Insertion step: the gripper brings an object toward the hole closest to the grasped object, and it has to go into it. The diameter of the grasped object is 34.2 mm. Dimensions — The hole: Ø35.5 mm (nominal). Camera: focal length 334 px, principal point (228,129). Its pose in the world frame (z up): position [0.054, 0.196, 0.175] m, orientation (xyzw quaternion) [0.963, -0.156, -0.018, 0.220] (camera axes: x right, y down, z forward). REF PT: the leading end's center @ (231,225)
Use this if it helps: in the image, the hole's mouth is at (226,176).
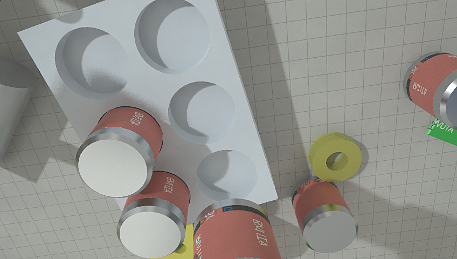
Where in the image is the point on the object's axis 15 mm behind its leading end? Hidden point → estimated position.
(235,252)
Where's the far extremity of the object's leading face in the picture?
(232,250)
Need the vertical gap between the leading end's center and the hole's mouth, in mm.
44.3 mm
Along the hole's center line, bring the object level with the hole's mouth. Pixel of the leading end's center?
(228,172)
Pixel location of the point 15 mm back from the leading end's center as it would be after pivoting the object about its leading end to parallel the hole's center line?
(232,251)
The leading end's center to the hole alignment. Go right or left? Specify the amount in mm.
left, 0.9 mm
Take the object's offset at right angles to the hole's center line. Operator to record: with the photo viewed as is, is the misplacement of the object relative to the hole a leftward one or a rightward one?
Rightward
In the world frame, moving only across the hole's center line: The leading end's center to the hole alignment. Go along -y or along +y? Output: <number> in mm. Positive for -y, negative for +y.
2.9
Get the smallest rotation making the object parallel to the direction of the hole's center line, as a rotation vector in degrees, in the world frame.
[-3, -3, 0]
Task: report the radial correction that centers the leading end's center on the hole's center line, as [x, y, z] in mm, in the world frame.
[-1.7, -2.9, 0.0]
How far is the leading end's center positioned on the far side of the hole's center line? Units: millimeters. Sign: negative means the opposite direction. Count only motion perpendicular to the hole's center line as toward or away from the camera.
-3.2
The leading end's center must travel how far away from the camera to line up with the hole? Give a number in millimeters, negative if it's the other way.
3.2
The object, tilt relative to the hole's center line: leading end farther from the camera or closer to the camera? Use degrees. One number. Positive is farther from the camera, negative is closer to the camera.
-2.1
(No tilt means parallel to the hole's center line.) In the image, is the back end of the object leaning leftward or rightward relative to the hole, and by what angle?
Rightward, 4.1°
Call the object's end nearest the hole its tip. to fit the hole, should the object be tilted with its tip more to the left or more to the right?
right
